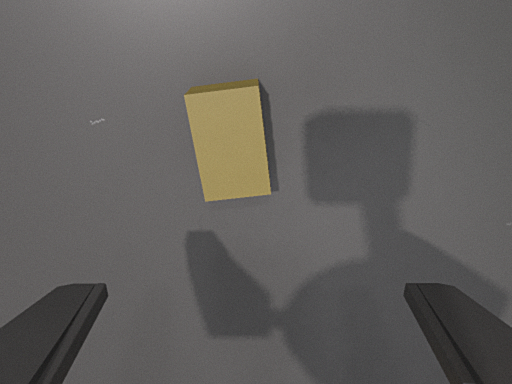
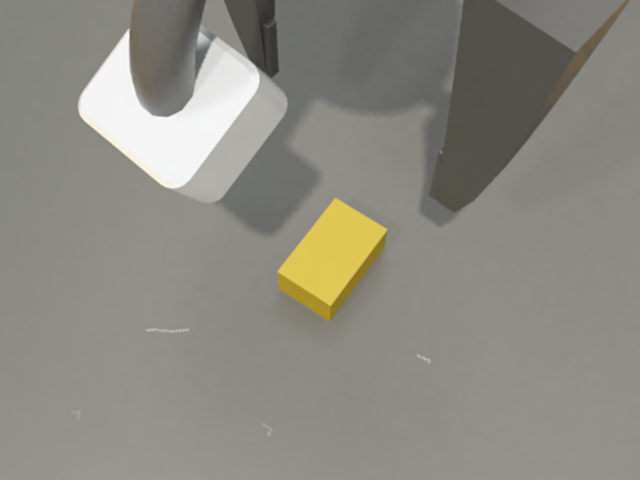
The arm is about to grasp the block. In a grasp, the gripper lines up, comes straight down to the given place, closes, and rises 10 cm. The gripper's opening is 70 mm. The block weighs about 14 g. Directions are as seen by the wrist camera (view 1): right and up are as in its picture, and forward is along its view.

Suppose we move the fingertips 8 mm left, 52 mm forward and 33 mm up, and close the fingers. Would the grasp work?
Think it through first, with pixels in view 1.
Open fingertips: [140, 164] and [327, 164]
Their height above the table: 8 mm
Way in: clear.
The fingers overlap it by 8 mm from their tips.
Width at the pads: 24 mm
Once gripped, the pads press on it about 5° from head-on.
Weight: about 14 g
Center of mass: [231, 140], 9 mm horizontally from the middle of where it's gripped
The pads can hold that.
Answer: Yes
